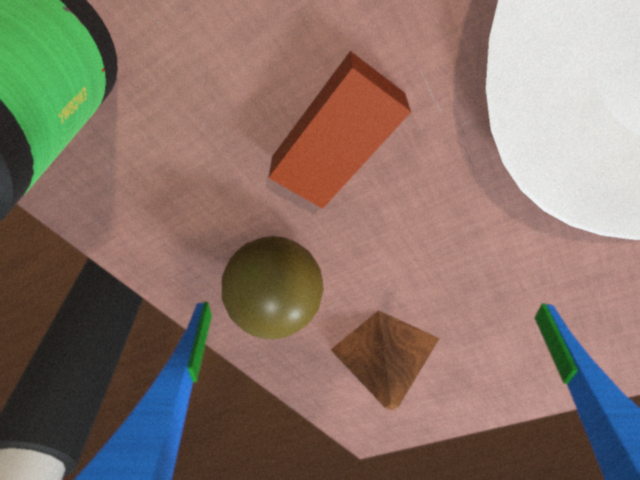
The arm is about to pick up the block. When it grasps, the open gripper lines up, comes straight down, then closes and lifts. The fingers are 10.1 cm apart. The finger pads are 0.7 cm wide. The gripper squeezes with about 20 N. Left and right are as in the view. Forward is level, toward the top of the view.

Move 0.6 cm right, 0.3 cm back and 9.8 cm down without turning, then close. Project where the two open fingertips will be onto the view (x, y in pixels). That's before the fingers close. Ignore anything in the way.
[262, 151] and [472, 152]

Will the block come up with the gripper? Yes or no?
Yes
